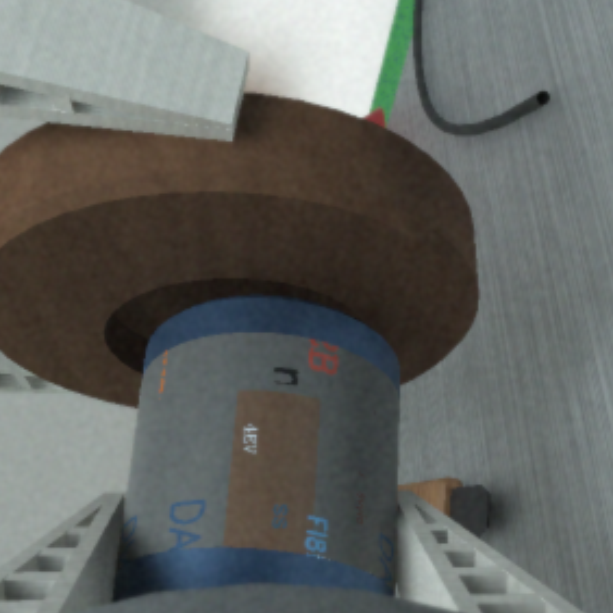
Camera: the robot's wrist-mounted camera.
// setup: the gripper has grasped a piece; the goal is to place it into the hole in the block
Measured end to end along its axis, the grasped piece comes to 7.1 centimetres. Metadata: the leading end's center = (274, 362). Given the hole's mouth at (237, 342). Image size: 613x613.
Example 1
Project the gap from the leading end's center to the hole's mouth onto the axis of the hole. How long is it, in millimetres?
7 mm

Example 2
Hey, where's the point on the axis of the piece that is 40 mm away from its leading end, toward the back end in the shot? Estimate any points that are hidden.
(258, 555)

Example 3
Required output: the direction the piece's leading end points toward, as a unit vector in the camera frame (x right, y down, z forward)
[0.06, -0.93, 0.36]

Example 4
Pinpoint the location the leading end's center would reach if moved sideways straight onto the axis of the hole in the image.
(237, 374)

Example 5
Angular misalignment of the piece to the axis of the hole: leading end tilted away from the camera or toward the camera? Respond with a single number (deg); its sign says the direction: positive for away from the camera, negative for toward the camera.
6

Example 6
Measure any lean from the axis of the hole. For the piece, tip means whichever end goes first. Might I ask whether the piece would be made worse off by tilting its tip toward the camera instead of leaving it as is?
No

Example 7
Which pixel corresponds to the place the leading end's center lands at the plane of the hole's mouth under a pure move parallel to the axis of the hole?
(273, 330)

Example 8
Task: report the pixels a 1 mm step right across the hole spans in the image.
4.9

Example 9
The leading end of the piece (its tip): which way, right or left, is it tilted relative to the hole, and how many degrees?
Right, 5°

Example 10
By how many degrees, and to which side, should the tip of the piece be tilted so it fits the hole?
5° to the left

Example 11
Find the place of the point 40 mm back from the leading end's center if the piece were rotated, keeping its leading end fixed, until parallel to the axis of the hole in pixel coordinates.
(276, 562)

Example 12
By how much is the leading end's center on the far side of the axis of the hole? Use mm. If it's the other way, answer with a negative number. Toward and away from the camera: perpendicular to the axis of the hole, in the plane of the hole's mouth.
-6

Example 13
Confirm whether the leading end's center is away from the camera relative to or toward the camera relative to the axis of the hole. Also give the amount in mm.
Toward, 6 mm
